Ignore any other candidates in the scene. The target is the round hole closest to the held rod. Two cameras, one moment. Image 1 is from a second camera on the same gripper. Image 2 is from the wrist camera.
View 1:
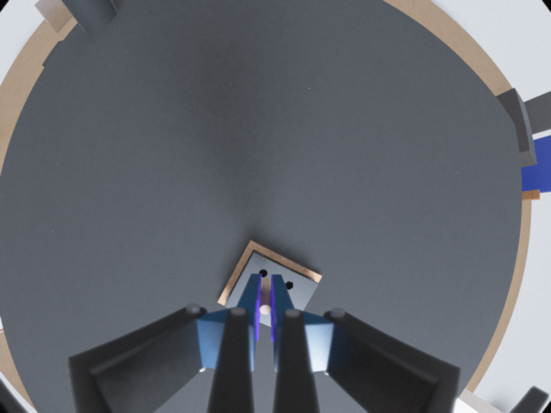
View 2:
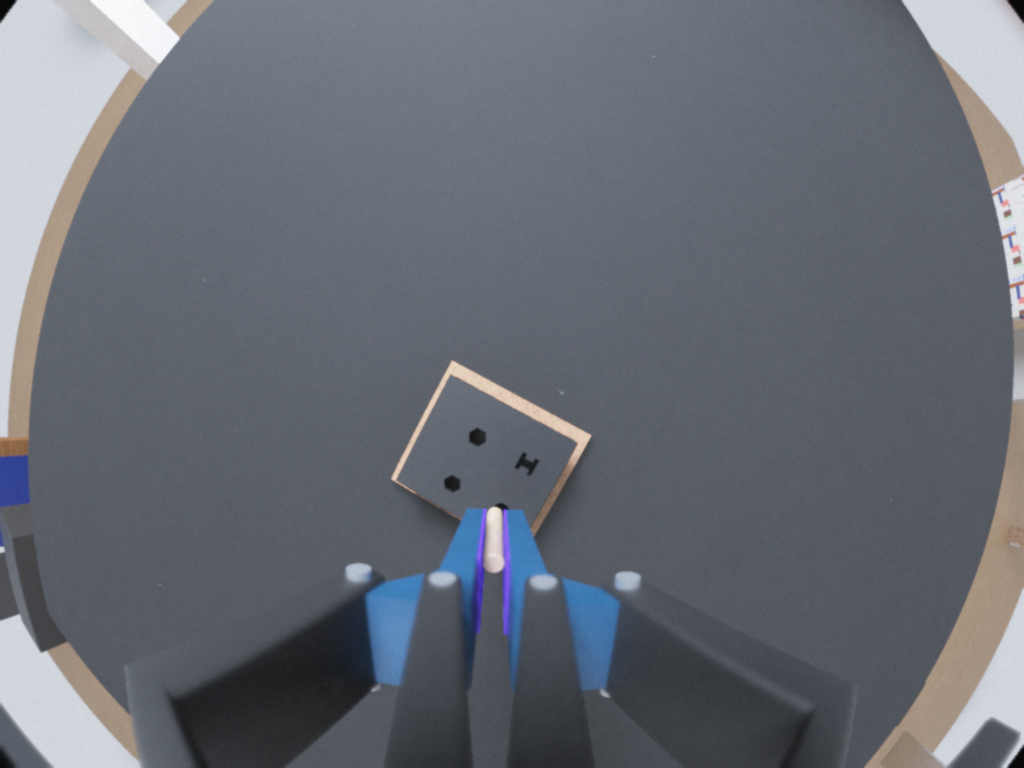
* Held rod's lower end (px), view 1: (266, 281)
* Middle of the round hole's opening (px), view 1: (263, 273)
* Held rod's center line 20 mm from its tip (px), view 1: (265, 290)
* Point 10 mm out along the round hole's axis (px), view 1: (264, 277)
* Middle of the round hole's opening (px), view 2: (500, 510)
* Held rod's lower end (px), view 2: (494, 514)
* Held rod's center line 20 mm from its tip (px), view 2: (494, 530)
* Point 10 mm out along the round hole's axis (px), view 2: (498, 517)
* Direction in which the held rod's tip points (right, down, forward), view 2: [-0.04, 0.05, 1.00]
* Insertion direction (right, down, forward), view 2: [0.06, 0.06, 1.00]
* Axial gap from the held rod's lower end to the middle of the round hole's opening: 0.0133 m
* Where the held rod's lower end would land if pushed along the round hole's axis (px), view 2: (498, 505)
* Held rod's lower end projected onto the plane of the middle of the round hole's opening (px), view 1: (264, 276)
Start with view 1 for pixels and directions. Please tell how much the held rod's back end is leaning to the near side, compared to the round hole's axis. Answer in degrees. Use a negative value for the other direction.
1
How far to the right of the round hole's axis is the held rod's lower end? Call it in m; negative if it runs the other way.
0.0005
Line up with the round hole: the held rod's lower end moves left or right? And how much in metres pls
0.0005 m left
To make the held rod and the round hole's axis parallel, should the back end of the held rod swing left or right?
Right
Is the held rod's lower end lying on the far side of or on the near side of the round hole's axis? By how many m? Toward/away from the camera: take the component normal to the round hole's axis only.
0.0024 m to the far side
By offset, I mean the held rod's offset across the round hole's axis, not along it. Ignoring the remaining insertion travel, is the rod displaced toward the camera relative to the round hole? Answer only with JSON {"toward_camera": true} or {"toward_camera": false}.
{"toward_camera": false}
